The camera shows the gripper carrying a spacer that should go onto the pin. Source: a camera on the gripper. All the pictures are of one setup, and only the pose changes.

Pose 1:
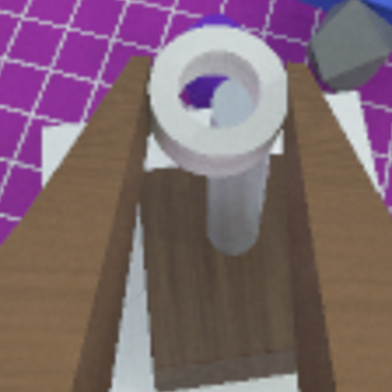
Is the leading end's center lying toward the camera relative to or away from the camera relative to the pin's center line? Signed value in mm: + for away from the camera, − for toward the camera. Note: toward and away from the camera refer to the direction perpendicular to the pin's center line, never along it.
-10.7
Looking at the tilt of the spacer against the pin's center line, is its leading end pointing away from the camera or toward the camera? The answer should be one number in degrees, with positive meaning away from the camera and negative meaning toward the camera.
0.1
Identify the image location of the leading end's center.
[215, 111]
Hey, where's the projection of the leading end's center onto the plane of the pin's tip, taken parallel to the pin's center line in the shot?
[212, 167]

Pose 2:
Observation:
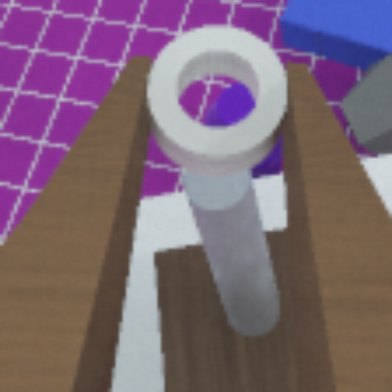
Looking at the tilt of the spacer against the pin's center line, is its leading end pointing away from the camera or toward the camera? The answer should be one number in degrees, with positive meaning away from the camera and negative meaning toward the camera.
5.8
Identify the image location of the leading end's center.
[216, 111]
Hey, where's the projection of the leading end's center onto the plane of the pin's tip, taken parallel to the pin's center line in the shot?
[233, 176]

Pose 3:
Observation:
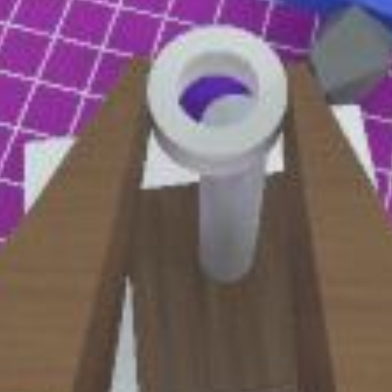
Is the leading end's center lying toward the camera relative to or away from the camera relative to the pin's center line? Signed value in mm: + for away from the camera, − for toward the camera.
-2.3
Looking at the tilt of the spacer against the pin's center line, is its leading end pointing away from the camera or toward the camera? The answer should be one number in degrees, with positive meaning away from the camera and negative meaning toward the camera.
0.0
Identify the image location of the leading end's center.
[216, 111]
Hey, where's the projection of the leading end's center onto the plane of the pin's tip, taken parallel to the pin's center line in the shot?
[215, 141]

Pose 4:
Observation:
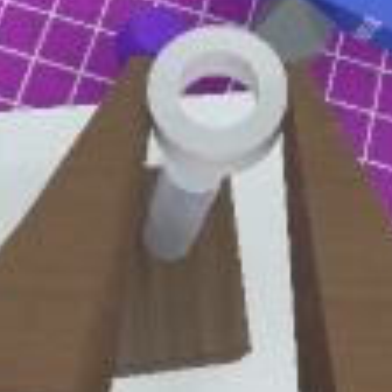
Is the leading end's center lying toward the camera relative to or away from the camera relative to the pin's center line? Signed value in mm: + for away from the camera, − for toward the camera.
-1.6
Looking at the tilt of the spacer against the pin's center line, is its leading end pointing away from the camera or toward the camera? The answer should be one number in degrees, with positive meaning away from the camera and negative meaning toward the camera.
-4.4
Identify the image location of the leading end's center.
[216, 111]
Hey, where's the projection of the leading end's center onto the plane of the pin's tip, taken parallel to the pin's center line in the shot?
[195, 169]

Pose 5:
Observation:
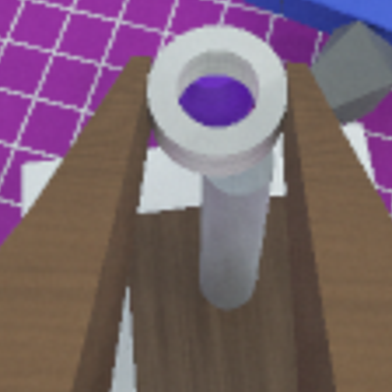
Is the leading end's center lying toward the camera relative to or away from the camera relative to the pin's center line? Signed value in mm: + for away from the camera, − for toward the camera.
2.7
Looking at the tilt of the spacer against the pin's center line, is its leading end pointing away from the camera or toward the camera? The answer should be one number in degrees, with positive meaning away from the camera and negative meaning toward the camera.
0.0
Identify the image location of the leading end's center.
[216, 111]
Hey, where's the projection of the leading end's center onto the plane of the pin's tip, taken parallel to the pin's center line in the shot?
[215, 139]

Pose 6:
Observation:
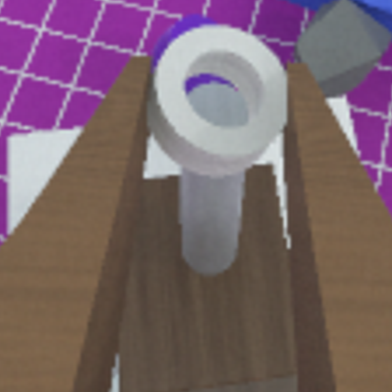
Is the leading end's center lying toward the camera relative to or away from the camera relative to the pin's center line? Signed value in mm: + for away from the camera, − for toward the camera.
-2.5
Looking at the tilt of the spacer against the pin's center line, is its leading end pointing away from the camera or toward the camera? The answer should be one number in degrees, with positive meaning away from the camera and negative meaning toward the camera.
-0.7
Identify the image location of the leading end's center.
[210, 110]
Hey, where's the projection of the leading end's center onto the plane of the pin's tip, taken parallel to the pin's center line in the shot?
[209, 132]

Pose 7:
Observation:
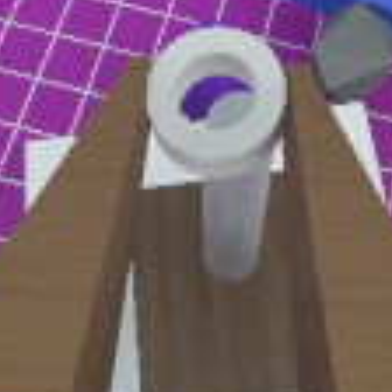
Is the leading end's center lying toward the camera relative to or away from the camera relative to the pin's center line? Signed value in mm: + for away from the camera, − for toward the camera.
-1.5
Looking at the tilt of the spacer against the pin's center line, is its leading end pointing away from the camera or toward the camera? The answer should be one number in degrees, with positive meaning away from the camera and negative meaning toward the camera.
1.9
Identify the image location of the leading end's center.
[219, 112]
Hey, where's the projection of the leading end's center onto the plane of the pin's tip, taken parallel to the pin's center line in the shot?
[218, 133]

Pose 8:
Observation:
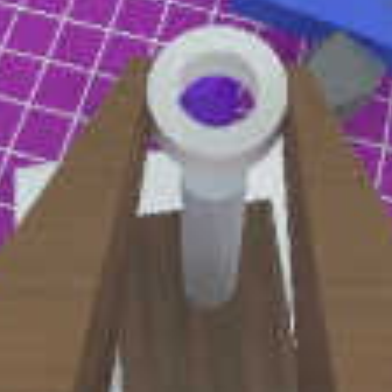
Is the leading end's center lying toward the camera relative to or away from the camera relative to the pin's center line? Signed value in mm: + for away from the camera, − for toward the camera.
0.0
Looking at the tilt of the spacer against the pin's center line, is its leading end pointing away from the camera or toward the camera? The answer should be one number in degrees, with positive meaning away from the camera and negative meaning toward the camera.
0.0
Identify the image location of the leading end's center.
[216, 111]
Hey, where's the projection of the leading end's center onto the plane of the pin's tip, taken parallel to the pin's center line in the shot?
[214, 166]
